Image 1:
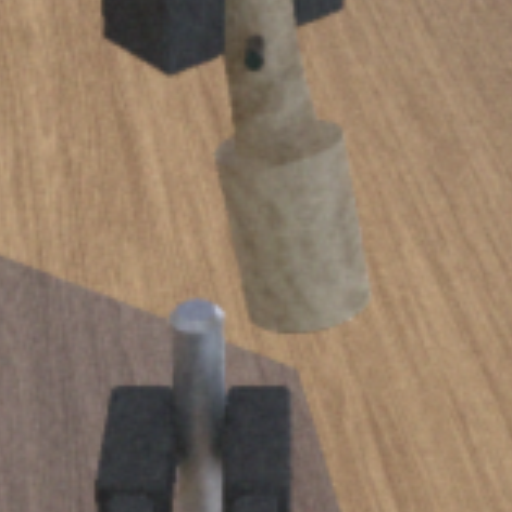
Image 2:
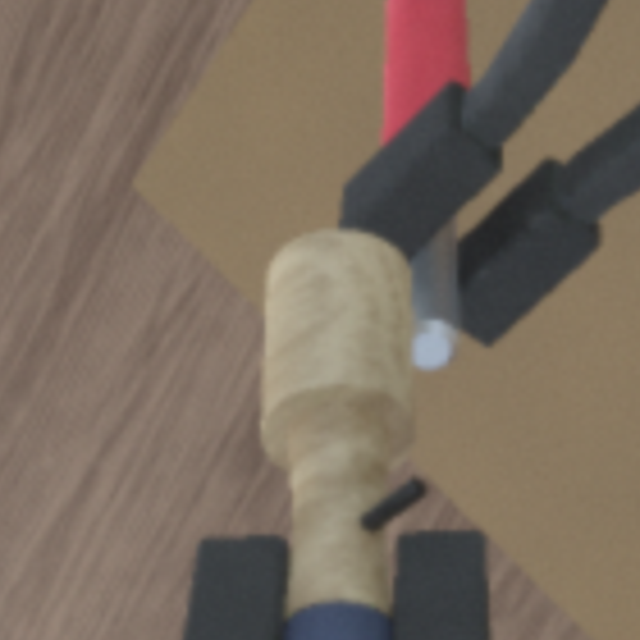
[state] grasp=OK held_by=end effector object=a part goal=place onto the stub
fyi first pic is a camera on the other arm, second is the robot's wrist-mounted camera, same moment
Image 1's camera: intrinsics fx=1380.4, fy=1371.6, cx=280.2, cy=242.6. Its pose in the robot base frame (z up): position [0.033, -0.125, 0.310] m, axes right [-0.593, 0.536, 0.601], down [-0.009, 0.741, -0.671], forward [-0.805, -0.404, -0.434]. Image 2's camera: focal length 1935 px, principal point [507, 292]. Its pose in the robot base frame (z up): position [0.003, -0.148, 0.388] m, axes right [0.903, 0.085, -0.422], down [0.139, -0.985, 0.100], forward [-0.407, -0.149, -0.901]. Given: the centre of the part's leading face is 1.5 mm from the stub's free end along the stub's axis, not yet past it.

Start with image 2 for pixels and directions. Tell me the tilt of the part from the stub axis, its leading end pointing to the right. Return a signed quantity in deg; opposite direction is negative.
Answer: -2
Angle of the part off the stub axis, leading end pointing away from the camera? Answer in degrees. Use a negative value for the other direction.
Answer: -14
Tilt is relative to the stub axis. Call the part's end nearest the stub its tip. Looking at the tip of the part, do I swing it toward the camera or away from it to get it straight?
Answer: Away
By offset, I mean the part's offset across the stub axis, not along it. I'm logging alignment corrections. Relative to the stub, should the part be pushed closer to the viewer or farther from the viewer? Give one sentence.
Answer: It should be pushed farther from the viewer.
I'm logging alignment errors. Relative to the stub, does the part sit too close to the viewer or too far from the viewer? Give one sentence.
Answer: It sits too close to the viewer.
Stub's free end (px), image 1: [196, 309]
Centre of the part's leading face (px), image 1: [309, 305]
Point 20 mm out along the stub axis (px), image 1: [188, 125]
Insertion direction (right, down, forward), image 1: [0.00, 0.83, 0.55]
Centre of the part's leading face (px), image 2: [339, 278]
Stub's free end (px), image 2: [429, 350]
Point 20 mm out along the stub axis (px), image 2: [430, 498]
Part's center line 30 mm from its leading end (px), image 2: [339, 583]
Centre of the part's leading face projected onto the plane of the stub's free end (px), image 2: [340, 269]
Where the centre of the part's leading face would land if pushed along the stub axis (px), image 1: [309, 318]
